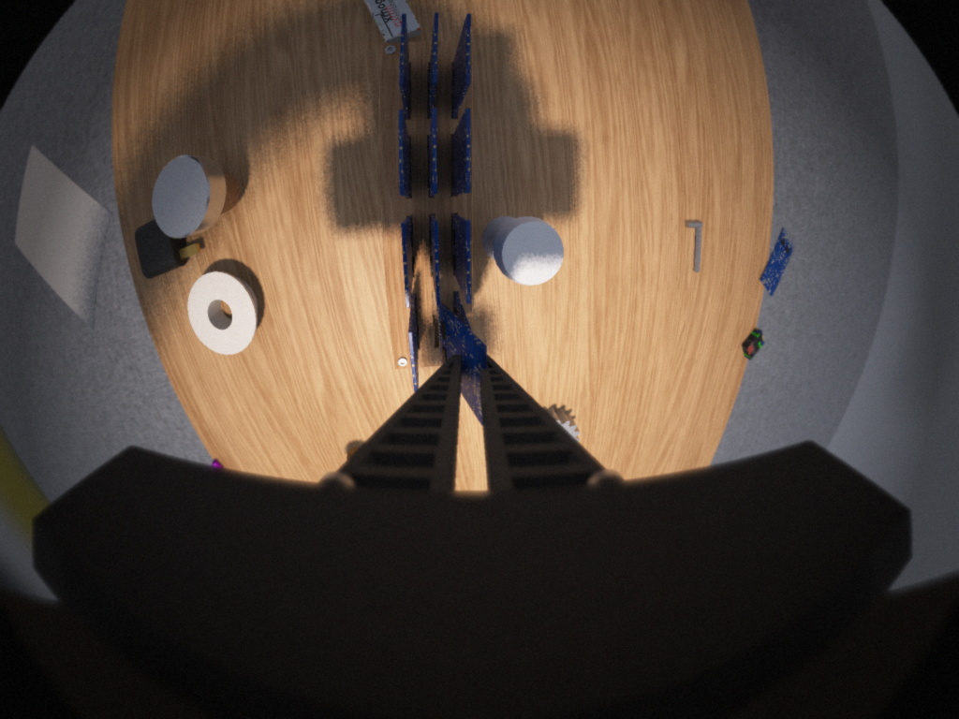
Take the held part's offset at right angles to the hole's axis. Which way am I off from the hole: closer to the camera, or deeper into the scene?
Closer to the camera.

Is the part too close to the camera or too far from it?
Too close

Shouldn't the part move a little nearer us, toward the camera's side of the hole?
No

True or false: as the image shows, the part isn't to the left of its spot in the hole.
True

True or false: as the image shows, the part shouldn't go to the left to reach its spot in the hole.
False

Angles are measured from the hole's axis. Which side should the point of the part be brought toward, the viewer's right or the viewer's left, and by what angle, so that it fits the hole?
The viewer's right, 12°
